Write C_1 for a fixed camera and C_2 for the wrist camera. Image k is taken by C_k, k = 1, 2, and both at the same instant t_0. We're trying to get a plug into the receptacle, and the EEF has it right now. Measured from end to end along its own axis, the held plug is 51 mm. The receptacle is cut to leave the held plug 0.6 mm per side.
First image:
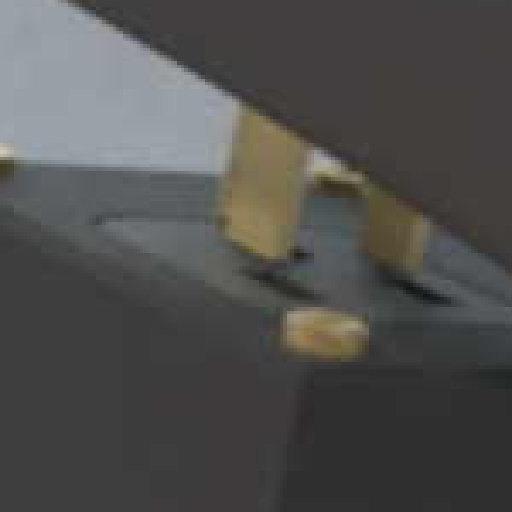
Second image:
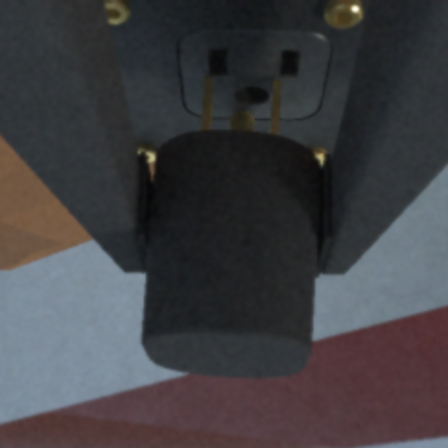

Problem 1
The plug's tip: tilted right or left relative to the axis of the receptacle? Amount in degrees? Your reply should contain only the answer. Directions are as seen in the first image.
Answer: 1 degree left
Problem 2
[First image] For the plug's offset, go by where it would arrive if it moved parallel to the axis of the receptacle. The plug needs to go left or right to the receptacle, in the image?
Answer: Right
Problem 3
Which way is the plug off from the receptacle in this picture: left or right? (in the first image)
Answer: left
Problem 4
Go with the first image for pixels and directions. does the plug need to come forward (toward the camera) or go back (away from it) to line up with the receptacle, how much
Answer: forward, 6 mm
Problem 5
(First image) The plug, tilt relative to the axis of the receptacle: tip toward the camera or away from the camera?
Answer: Toward
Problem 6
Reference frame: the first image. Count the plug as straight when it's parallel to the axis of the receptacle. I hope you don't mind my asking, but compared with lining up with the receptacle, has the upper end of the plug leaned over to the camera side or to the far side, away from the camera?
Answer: Far side
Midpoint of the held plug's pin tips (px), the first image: (285, 243)
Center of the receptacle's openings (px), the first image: (313, 270)
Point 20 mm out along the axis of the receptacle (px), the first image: (364, 8)
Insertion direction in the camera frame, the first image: [-0.18, 0.92, 0.34]
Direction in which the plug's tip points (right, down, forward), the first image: [-0.20, 0.93, 0.31]
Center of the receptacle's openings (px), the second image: (253, 79)
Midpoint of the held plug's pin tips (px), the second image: (242, 100)
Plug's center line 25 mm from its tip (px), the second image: (234, 225)
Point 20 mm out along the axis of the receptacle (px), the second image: (250, 182)
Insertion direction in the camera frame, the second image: [0.02, -0.99, 0.12]
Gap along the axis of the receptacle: 0 mm
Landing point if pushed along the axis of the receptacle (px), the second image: (242, 98)
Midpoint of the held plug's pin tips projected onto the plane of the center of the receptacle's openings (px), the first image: (284, 247)
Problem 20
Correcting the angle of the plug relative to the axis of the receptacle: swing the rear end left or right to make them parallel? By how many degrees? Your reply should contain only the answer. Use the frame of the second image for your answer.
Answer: 2 degrees right
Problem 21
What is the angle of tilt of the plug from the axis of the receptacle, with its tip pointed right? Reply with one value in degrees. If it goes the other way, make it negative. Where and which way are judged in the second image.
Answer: 2
